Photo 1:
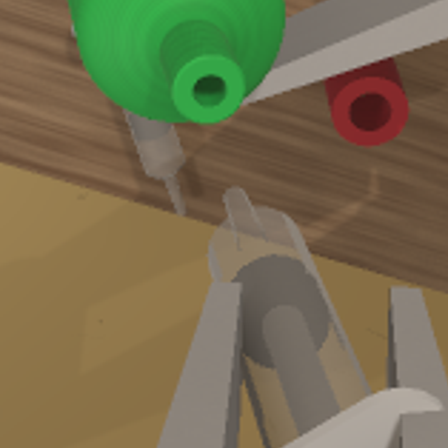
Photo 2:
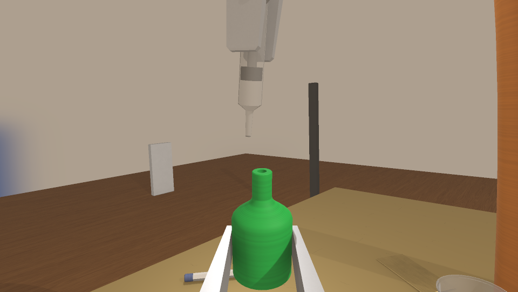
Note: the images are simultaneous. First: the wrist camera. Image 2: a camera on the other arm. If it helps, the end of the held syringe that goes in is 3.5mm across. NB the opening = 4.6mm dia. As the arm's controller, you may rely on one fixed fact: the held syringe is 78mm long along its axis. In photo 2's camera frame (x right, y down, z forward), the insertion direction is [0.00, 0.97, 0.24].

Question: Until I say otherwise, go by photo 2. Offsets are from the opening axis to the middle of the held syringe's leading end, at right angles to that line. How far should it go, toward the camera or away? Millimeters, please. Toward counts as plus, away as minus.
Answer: +2.3 mm
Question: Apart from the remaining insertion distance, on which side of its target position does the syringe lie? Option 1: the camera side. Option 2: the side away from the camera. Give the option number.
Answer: 2
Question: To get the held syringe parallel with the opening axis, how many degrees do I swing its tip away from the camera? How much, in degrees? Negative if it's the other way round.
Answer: 0
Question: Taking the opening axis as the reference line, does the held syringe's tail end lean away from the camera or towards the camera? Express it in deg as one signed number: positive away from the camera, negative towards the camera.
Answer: 0
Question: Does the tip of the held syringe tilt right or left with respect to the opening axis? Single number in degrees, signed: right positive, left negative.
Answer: -4
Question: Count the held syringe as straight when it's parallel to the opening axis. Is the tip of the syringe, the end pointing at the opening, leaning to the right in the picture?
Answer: No
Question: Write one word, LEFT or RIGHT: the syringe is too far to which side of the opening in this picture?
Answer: LEFT
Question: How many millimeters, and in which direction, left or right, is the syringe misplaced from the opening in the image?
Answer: 6.6 mm, left
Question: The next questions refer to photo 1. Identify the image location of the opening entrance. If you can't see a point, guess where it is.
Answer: (209, 91)
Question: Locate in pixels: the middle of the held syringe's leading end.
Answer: (235, 197)
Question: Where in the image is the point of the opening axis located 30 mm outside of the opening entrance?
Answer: (251, 194)
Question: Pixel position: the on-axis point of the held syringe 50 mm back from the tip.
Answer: (316, 414)
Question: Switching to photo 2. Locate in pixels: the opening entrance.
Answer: (261, 171)
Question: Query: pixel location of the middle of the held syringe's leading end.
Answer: (248, 136)
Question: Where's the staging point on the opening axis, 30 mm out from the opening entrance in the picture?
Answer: (261, 110)
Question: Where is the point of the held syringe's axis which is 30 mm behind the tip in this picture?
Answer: (251, 72)
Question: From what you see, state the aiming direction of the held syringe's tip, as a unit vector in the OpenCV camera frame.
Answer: [-0.06, 0.97, 0.24]
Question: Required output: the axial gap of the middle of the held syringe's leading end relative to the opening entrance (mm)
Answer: 17.0 mm
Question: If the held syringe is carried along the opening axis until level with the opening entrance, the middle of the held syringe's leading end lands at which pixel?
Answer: (248, 169)
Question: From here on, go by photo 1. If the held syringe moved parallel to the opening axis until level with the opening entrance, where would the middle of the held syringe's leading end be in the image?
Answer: (212, 138)
